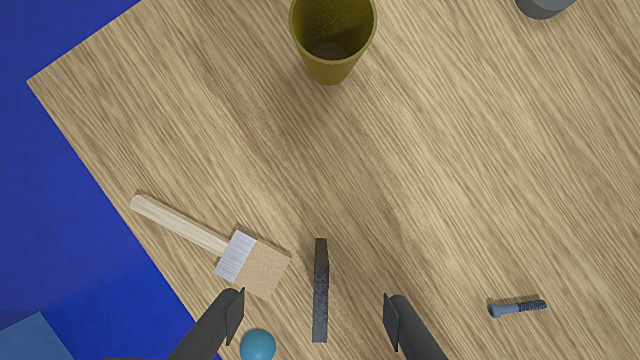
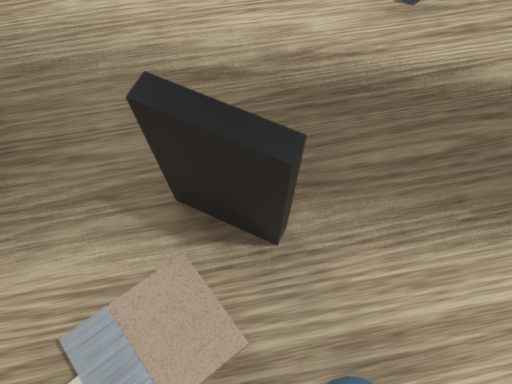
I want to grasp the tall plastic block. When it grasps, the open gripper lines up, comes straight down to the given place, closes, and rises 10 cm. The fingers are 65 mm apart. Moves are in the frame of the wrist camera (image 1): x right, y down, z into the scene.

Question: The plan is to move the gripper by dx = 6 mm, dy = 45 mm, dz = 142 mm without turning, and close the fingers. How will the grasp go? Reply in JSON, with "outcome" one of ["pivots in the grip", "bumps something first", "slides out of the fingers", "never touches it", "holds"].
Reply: {"outcome": "holds"}

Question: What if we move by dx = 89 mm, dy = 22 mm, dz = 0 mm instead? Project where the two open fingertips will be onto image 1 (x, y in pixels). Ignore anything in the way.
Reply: (435, 348) and (573, 353)

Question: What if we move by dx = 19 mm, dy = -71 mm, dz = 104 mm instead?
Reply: (300, 163) and (377, 166)

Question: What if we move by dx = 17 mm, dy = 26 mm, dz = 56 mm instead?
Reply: (292, 304) and (389, 308)

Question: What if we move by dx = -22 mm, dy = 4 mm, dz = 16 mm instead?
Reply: (210, 295) and (334, 300)

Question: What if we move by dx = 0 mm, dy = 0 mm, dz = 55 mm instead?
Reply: (266, 265) and (364, 269)

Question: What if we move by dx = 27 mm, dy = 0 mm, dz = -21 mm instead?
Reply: (299, 324) and (464, 331)

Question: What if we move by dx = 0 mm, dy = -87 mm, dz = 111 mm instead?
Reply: (279, 145) and (354, 148)
